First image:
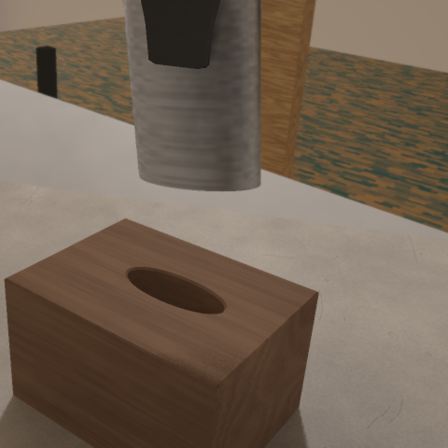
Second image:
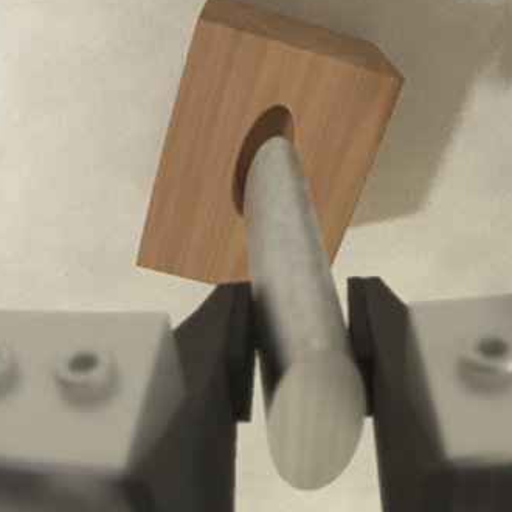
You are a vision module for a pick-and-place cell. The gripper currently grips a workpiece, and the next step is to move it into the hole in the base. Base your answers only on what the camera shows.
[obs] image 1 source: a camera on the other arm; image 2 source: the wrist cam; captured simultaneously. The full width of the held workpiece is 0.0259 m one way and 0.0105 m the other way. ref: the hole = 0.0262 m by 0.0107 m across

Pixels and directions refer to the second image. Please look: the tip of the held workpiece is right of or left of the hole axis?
right
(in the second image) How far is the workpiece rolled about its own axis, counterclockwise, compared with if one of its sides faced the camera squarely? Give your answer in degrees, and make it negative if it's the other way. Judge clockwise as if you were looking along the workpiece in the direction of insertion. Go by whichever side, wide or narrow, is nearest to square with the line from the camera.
-9
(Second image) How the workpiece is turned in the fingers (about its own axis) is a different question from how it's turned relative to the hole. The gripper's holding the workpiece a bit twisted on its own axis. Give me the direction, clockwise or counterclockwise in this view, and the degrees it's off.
Clockwise, 6°
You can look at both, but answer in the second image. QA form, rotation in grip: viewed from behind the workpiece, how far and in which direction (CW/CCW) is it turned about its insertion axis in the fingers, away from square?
6° CW
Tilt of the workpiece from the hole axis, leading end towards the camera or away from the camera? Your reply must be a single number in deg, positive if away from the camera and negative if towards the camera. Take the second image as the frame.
-6
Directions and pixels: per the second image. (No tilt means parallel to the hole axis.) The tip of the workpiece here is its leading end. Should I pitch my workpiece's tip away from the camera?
Yes.
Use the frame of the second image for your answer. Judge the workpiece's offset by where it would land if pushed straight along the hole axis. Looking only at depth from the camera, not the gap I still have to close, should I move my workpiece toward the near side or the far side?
Toward the far side.
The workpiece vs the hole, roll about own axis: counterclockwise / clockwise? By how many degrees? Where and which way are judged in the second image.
16° counterclockwise
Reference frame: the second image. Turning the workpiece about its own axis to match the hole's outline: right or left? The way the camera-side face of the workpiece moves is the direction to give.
right
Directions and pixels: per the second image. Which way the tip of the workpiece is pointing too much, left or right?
It points too much to the left.
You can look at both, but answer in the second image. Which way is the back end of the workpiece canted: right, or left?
It's canted right.
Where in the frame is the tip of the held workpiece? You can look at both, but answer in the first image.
[198, 179]
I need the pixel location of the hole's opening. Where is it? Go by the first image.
[174, 289]
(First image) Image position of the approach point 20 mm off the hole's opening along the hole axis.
[178, 209]
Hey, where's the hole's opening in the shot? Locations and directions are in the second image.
[263, 164]
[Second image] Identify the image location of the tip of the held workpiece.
[275, 208]
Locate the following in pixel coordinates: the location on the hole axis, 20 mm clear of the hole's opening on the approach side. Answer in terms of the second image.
[265, 208]
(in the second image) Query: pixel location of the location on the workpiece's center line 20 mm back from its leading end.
[289, 286]
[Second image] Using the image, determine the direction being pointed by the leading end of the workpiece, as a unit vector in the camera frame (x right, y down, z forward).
[-0.16, -0.46, 0.87]
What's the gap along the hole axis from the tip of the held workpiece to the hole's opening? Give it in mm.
28 mm
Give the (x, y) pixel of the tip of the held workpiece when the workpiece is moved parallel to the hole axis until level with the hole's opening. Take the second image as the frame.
[270, 145]
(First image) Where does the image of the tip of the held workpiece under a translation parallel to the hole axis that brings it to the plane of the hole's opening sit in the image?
[189, 296]
